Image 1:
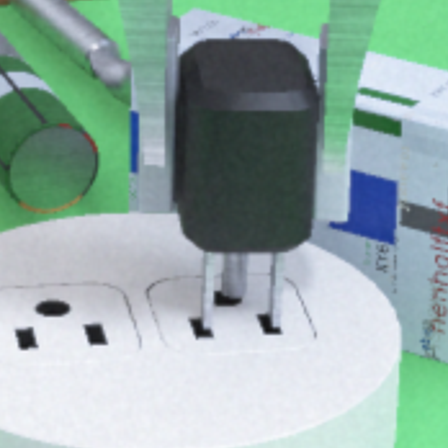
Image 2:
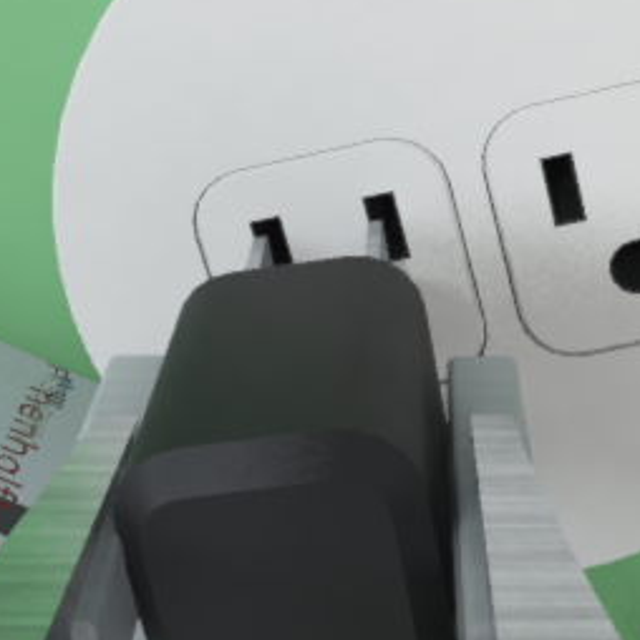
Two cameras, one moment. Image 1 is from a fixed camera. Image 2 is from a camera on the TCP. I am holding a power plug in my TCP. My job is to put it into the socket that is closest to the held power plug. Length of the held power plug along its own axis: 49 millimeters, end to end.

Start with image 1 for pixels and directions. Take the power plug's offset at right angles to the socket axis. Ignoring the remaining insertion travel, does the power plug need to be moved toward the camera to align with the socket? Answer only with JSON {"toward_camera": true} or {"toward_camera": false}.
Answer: {"toward_camera": true}
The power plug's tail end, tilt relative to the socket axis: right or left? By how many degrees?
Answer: right, 1°
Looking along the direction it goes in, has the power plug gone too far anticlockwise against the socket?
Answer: No
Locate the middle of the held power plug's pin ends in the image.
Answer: (237, 308)
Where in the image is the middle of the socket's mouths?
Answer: (230, 313)
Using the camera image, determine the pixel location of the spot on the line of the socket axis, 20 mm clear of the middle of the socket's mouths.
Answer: (233, 216)
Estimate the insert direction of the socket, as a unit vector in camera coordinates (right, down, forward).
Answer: [-0.03, 0.91, 0.41]
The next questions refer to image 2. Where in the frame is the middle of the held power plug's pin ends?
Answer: (331, 294)
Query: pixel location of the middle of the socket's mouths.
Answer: (341, 280)
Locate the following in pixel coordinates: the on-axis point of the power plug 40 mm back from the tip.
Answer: (298, 539)
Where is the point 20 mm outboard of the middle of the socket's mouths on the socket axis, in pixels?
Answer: (332, 381)
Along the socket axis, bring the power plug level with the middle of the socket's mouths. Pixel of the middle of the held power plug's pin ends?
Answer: (331, 293)
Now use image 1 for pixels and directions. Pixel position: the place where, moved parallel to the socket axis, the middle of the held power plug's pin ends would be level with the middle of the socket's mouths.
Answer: (237, 309)
